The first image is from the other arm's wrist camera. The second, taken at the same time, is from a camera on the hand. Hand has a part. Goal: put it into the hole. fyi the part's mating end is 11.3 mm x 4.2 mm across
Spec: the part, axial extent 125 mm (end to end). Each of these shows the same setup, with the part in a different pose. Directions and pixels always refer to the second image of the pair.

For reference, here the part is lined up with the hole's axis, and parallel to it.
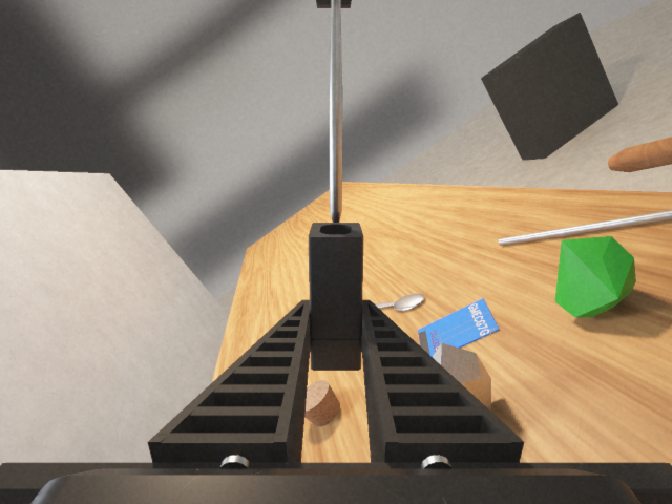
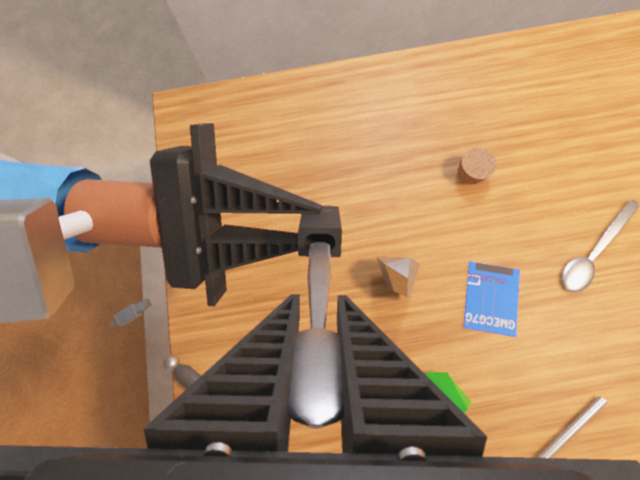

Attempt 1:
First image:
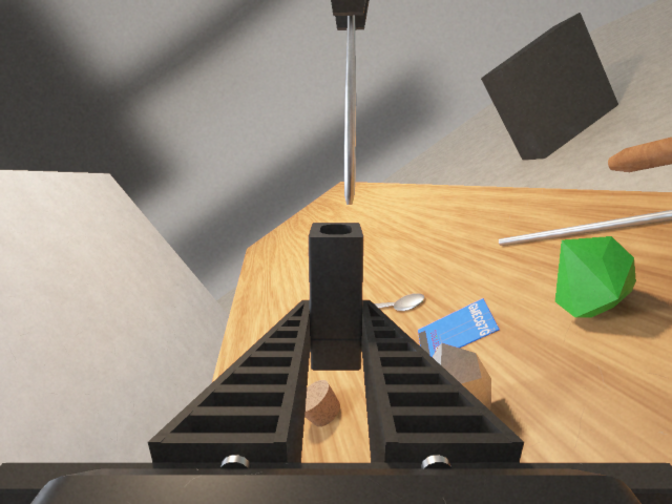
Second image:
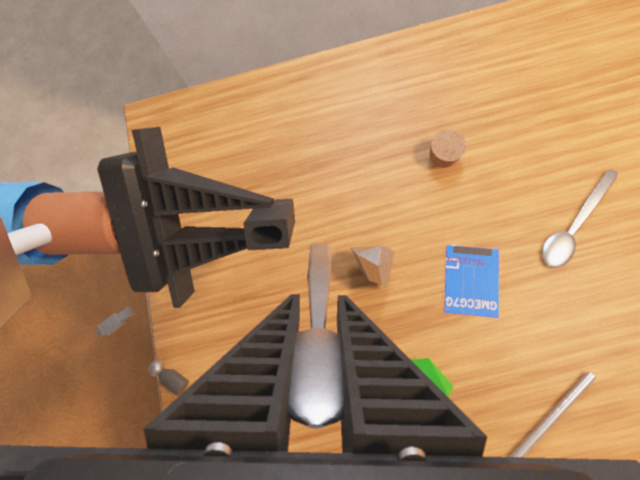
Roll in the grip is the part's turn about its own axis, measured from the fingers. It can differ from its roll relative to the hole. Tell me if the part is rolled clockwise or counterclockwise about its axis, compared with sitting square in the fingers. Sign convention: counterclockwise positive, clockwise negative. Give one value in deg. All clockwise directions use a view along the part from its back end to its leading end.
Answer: 0
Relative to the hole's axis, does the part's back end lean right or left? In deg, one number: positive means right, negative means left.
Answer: 0
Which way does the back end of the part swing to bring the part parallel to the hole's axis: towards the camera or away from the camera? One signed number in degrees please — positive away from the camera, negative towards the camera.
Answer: 0
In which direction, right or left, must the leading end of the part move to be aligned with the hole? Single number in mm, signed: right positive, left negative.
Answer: -31

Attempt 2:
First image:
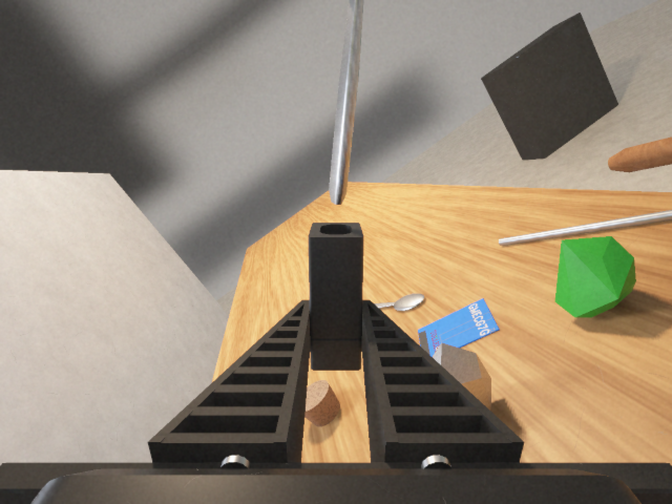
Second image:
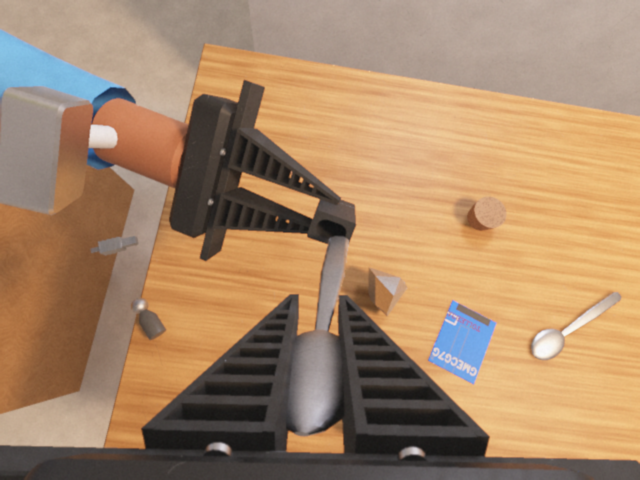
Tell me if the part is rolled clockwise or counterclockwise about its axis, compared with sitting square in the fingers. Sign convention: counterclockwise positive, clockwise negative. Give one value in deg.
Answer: 0
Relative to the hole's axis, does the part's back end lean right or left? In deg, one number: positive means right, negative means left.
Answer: -2
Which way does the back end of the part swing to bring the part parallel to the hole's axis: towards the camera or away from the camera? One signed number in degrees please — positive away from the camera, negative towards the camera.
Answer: -5
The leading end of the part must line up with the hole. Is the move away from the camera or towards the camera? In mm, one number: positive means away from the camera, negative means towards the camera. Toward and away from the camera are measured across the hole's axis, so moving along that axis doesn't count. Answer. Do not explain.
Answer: -1
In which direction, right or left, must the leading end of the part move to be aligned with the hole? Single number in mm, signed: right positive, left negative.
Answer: -5
